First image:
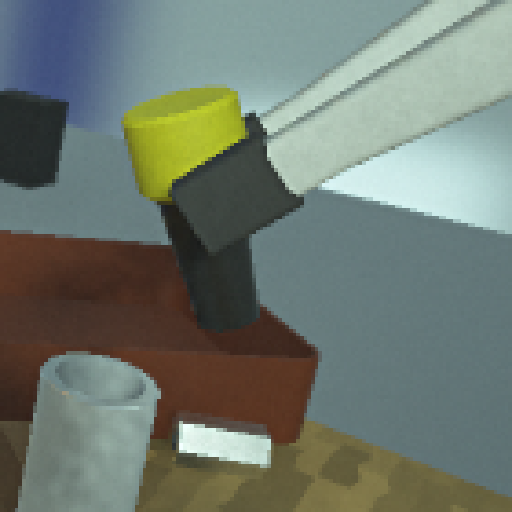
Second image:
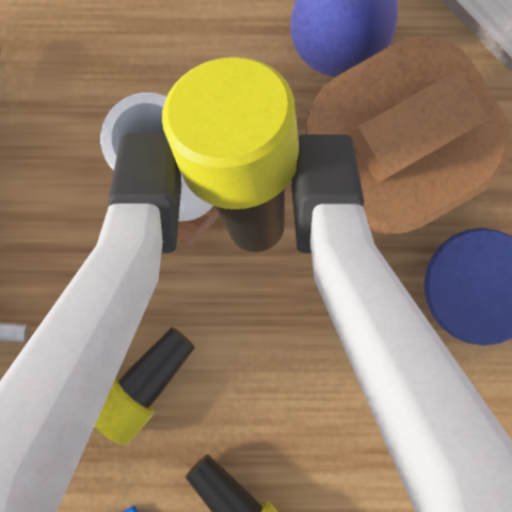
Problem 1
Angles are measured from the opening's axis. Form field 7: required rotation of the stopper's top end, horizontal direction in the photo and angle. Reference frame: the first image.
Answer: Right, 23°
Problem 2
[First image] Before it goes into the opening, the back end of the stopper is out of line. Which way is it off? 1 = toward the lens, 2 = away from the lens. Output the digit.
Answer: 1
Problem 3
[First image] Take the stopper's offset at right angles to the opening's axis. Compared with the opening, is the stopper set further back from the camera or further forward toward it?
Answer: Further back
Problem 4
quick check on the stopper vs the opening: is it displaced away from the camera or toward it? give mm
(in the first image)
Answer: away from the camera, 22.9 mm
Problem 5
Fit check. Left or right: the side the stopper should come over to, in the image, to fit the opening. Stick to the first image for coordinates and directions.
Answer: Left
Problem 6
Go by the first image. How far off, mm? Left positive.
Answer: -18.7 mm
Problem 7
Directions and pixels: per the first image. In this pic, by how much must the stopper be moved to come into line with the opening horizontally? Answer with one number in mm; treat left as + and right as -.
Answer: +18.7 mm
